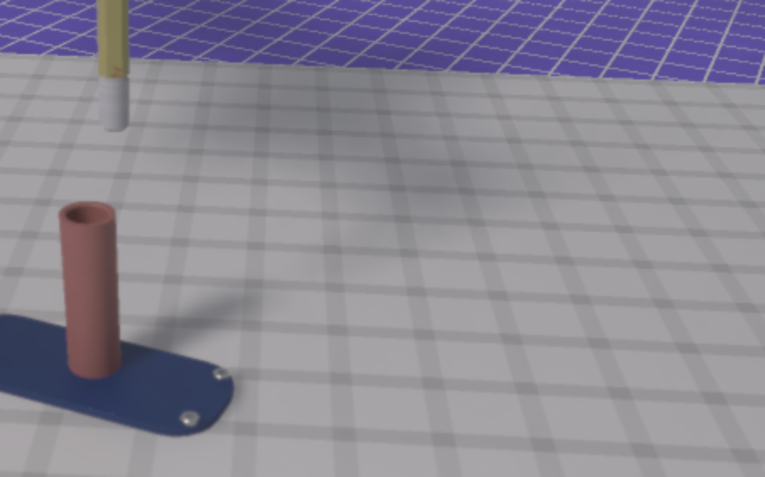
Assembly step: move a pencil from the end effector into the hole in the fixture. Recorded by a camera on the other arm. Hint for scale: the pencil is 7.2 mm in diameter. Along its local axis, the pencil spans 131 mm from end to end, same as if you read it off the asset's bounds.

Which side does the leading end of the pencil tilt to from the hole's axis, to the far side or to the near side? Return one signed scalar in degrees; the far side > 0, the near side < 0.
0
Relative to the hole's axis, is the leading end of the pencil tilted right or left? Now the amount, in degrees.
Left, 1 degree
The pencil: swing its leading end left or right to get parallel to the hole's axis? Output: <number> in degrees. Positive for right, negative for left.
+1
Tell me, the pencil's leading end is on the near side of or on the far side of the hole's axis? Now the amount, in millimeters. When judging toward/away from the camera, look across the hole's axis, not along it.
Far side, 1.8 mm
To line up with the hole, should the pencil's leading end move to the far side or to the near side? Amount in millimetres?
Near side, 1.8 mm
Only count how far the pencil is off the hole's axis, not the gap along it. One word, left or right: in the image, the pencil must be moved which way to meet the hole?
left
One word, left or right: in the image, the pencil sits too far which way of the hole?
right
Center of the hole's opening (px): [87, 213]
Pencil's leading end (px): [114, 128]
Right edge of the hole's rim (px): [108, 212]
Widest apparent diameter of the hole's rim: 42 px
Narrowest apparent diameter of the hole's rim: 19 px
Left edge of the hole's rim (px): [66, 213]
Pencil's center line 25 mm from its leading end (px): [113, 21]
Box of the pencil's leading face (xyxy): [103, 124, 125, 132]
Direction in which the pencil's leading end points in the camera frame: [-0.04, 0.79, 0.61]
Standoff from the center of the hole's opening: 21.4 mm
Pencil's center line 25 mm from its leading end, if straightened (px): [111, 22]
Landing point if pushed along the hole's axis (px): [117, 209]
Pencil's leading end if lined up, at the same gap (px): [83, 131]
